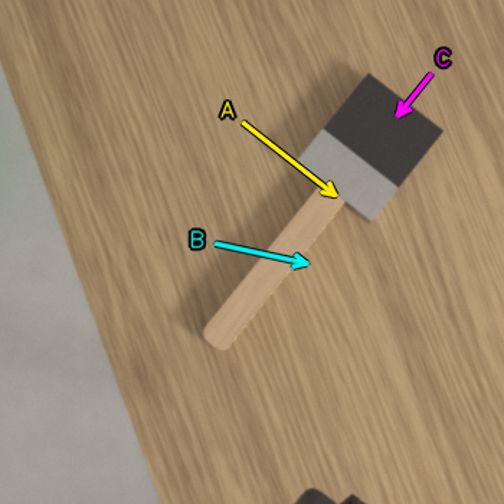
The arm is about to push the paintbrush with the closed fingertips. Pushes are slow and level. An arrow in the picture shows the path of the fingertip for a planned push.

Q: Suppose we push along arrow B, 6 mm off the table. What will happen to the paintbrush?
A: It slides, and turns counterclockwise by about 20° (seen from above).
